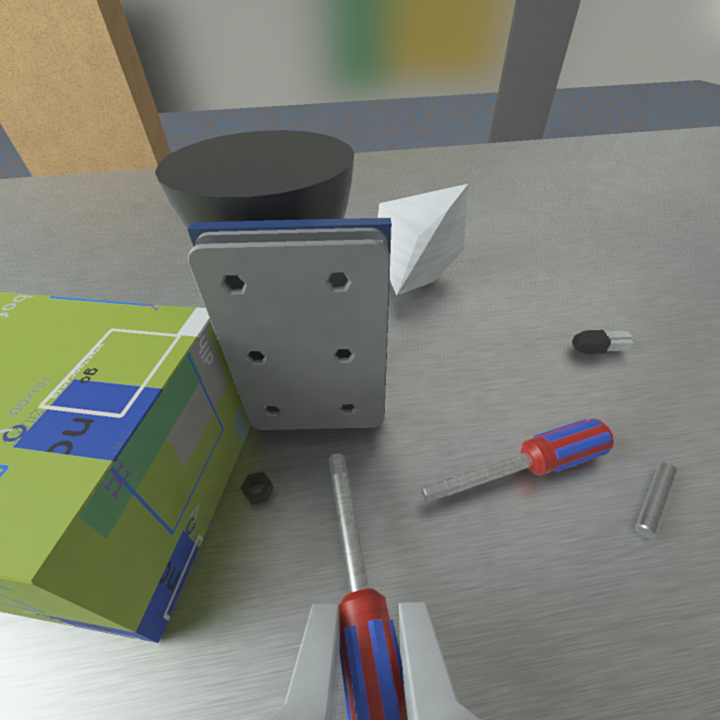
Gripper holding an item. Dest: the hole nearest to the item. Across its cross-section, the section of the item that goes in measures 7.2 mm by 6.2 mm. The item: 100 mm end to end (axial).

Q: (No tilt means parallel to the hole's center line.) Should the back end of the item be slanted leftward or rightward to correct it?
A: It should be slanted leftward.
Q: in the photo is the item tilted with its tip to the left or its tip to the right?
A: left
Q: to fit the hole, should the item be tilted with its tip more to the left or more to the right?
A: right
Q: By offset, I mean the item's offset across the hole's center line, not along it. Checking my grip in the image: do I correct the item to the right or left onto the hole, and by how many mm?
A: Right, 4.8 mm
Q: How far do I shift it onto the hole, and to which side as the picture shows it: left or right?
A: 4.8 mm to the right
